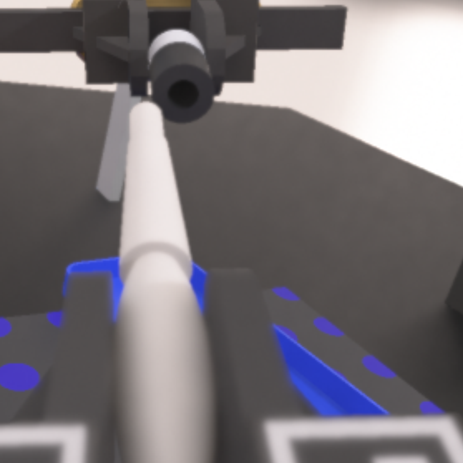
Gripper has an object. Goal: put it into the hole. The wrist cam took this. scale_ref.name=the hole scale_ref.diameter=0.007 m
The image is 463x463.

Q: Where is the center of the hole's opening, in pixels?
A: [183, 94]
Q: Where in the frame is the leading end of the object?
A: [145, 116]
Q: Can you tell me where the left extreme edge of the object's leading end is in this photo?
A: [130, 118]
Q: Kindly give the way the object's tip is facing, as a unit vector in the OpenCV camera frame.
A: [-0.03, -0.52, 0.85]
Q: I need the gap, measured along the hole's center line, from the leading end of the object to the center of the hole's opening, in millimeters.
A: 10 mm
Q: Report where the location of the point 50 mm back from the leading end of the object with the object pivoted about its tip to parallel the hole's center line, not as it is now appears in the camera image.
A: [155, 265]
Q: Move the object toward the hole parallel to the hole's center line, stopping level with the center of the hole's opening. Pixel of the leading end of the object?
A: [144, 97]
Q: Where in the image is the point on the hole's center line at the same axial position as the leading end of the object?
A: [186, 113]
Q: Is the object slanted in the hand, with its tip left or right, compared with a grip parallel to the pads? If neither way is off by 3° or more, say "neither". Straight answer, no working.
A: neither
